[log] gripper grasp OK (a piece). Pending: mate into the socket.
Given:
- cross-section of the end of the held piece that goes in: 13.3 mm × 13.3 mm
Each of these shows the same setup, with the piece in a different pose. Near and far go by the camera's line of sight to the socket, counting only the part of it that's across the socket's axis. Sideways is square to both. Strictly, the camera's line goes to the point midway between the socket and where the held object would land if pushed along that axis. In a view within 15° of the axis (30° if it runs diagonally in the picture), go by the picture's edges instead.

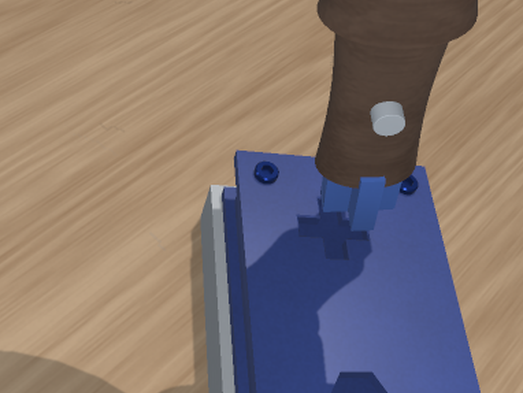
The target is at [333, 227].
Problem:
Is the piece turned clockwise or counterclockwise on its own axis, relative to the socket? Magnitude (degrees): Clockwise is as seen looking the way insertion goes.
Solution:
Clockwise, 1°
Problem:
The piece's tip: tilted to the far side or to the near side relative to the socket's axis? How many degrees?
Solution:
Far side, 6°
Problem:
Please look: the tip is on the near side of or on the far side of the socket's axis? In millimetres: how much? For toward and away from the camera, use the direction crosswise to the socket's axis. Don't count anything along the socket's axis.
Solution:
Far side, 1.7 mm
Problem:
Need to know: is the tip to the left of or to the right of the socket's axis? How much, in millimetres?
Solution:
Right, 1.5 mm
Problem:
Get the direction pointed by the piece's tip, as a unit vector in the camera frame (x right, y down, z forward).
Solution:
[-0.05, 0.59, 0.80]

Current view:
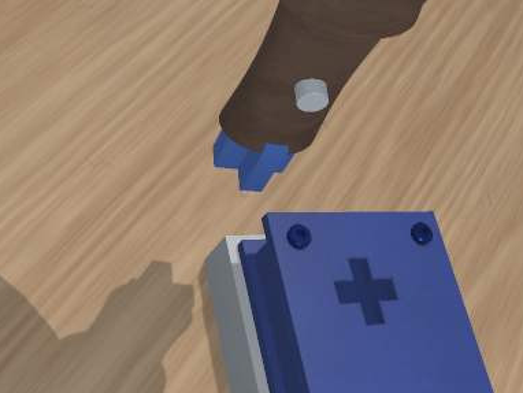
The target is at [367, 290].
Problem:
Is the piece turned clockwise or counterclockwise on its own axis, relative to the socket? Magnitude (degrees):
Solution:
Clockwise, 8°
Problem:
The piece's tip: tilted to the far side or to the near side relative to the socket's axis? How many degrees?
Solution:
Far side, 4°
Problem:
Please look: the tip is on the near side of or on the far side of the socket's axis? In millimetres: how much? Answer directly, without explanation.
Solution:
Near side, 5.0 mm
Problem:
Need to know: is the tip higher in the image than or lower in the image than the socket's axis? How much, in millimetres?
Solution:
Higher, 33.4 mm
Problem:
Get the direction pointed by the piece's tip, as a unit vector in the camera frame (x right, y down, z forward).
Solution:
[-0.33, 0.48, 0.81]

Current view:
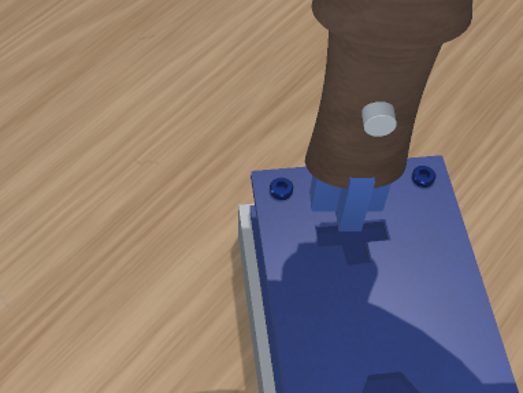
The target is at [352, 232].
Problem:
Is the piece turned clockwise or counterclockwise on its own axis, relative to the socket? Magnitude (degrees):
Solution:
Clockwise, 5°
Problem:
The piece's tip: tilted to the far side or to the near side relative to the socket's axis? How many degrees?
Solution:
Near side, 1°
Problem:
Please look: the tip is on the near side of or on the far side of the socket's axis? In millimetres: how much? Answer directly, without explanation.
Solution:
Near side, 0.9 mm
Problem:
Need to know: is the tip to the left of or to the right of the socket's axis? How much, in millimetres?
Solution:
Left, 2.4 mm
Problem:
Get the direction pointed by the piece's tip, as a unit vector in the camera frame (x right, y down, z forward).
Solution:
[-0.08, 0.59, 0.80]

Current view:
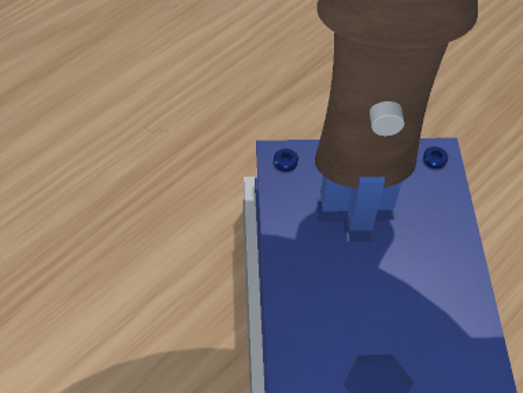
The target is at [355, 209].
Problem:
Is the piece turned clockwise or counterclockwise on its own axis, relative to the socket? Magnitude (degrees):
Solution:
0°
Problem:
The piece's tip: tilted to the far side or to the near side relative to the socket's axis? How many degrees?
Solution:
0°
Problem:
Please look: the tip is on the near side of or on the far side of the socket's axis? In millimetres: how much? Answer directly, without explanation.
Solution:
0.0 mm
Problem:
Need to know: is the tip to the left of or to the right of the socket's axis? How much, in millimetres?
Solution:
0.0 mm
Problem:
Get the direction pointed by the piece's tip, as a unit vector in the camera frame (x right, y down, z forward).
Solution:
[-0.05, 0.59, 0.80]

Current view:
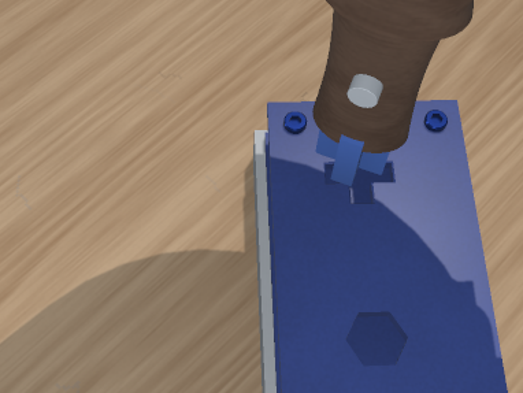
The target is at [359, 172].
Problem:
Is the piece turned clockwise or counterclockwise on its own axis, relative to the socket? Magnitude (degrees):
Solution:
Clockwise, 23°
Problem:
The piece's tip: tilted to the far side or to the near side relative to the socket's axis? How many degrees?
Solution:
0°
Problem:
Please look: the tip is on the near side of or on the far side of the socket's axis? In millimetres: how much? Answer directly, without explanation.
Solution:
Near side, 2.0 mm
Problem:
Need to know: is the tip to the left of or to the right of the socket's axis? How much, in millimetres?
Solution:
Left, 2.4 mm
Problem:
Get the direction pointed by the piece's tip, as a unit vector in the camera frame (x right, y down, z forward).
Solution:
[-0.06, 0.46, 0.89]

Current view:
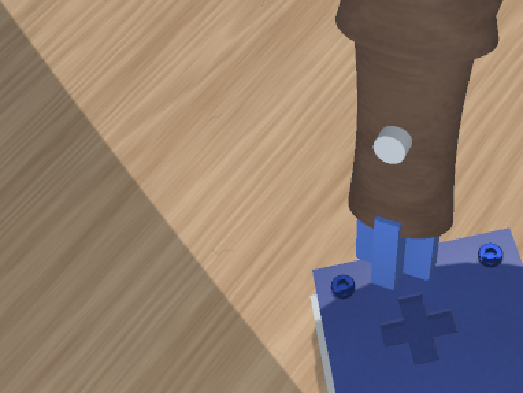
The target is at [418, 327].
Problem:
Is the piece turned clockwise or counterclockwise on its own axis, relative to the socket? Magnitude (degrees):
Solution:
Clockwise, 33°
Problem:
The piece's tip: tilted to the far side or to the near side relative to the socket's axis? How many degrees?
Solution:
Near side, 14°
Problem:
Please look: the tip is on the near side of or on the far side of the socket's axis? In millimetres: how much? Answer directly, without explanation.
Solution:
Far side, 3.9 mm
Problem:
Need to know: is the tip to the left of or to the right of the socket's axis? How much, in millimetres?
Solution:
Left, 2.9 mm
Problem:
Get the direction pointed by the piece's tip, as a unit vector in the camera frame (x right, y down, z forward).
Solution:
[0.03, 0.74, 0.67]

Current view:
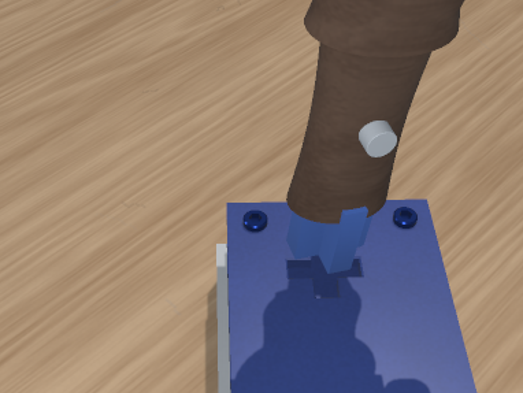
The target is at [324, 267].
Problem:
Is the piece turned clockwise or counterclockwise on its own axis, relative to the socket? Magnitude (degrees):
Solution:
Counterclockwise, 16°
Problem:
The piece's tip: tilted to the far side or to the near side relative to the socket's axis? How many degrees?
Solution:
Near side, 1°
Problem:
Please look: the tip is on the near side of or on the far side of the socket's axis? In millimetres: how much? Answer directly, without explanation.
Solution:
Near side, 2.2 mm
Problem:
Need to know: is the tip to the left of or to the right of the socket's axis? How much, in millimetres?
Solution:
Left, 0.5 mm
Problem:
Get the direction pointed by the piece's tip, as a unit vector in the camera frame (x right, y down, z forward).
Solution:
[-0.13, 0.70, 0.70]

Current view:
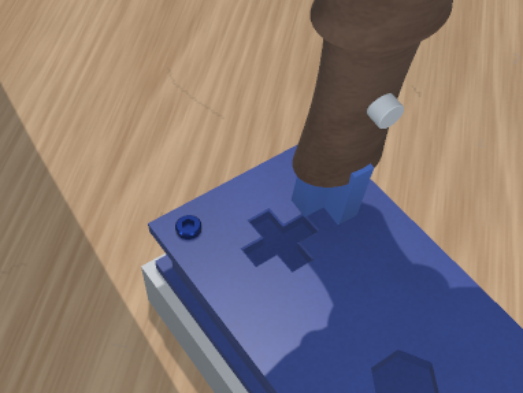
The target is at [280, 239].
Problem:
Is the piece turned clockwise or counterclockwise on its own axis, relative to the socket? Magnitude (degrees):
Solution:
Clockwise, 1°
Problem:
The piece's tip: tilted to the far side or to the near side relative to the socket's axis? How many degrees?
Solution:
Far side, 4°
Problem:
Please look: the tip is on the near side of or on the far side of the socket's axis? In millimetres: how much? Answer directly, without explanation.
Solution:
Far side, 8.4 mm
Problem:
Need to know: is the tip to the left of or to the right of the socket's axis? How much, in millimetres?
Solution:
Right, 8.0 mm
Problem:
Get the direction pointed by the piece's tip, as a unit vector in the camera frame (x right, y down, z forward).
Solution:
[-0.12, 0.57, 0.81]
